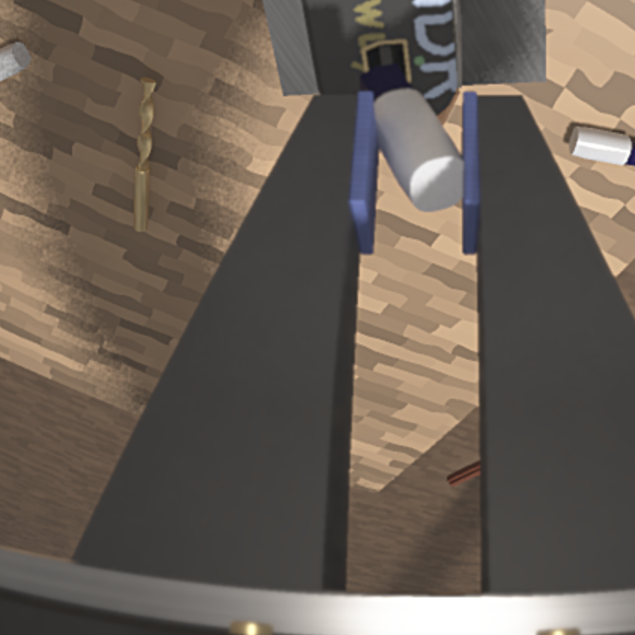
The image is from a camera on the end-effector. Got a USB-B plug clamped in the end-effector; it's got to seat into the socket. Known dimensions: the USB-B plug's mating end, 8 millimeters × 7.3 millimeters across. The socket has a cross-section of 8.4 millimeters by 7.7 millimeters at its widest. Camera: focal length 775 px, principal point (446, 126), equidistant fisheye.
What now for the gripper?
Tilt the USB-B plug's rear end 21° left and 6° farther from the camera, pivoting on its leading end. Turn it 4° counterclockwise, as seen from its rear end. Move the USB-B plug 0.9 mm right. Then push it straight in.
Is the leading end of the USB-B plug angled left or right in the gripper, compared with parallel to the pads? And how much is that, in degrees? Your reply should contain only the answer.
left, 21°
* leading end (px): (378, 84)
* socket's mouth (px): (386, 62)
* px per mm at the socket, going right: 5.0
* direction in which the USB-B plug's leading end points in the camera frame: [-0.36, -0.52, 0.78]
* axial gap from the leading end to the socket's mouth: 8.0 mm
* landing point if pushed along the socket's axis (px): (381, 62)
